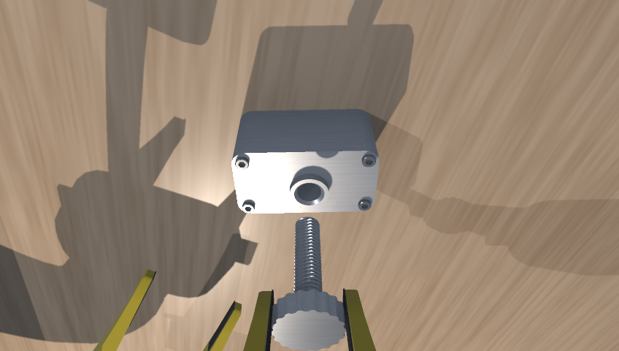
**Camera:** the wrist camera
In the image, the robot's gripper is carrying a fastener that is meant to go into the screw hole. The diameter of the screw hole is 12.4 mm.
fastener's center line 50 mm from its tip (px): [308, 317]
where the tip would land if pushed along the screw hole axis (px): [306, 198]
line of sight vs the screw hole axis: 42 deg

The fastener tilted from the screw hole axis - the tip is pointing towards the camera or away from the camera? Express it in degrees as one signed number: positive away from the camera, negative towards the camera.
0
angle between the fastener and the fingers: 17 deg
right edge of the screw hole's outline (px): [321, 194]

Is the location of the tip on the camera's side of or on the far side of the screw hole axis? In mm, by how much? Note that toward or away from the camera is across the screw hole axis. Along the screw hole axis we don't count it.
far side, 2.6 mm

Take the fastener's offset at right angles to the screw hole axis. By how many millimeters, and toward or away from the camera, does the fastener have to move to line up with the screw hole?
2.6 mm toward the camera.
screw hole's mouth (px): [309, 194]
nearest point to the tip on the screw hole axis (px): [309, 220]
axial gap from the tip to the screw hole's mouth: 18.9 mm
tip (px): [307, 224]
